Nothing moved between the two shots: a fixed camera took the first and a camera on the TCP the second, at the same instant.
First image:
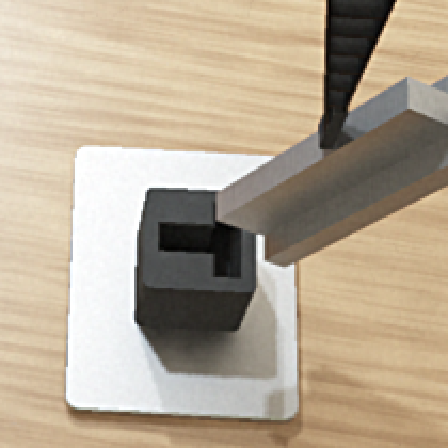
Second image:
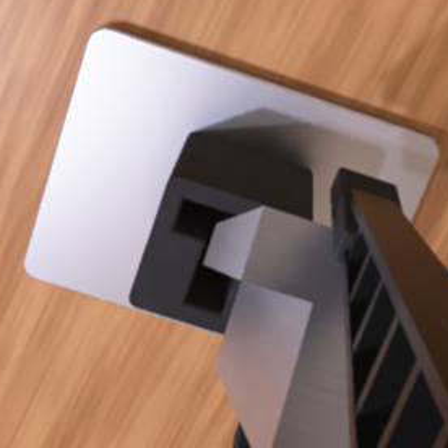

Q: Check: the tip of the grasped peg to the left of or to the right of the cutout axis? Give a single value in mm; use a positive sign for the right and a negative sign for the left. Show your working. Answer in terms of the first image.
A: Tip at (251, 217), cutout at (200, 238)
Gap along the axis ≈ 41.6 mm
Pushed straight in, it lands at (234, 262)
Its miss has a component of 39.9 px to the right
Scale that way ≈ 2.3 px/mm
Offset = 39.9 / 2.3 = 17.3 mm
=> 17.3
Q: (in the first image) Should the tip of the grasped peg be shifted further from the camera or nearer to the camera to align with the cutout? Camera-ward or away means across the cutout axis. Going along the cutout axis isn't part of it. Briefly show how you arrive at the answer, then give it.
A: The first image: tip at (251, 217), cutout at (200, 238)
The second image: tip at (257, 306), cutout at (219, 263)
Let g be the gap along the axis, d the offset away from the first image's camera, and s the offset to the right in the first image
s ≈ 17.4 mm
In the first image it looks 13.8 mm out along the axis: 0.47 g + 0.88 d - 0.03 s = 13.8
In the second image it looks 9.0 mm out along the axis: 0.5 g - 0.34 d - 0.8 s = 9.0
Solving: g = 41.7 mm, d = -6.0 mm
=> further
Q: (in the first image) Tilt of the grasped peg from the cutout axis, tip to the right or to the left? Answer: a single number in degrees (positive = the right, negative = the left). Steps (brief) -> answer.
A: Tip at (251, 217)
50 mm back along its center line: (336, 169)
If it were straight, that would be at (274, 155)
The difference has a component of 64.3 px to the right
At about 2.68 px/mm, that's 64.3 / 2.68 = 24.0 mm
Its back end leans asin(24.0 / 50) = 29° that way, so its tip points to the left
=> -29
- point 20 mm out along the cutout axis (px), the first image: (207, 217)
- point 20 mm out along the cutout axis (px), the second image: (212, 297)
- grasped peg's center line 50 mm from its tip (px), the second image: (285, 323)
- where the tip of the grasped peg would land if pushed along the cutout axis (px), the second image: (265, 235)
